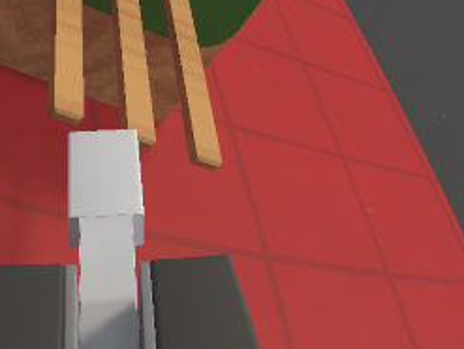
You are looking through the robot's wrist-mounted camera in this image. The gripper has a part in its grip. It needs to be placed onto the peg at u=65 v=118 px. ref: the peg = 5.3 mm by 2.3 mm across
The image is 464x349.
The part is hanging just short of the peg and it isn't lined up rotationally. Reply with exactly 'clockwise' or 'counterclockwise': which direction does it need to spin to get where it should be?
clockwise
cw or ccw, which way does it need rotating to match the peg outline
cw
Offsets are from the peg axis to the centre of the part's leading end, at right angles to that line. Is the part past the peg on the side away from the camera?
Yes
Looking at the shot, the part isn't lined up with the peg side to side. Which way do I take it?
Left
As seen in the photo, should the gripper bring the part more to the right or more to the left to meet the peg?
It should bring it more to the left.
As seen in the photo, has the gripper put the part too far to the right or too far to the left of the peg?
It has put it too far to the right.
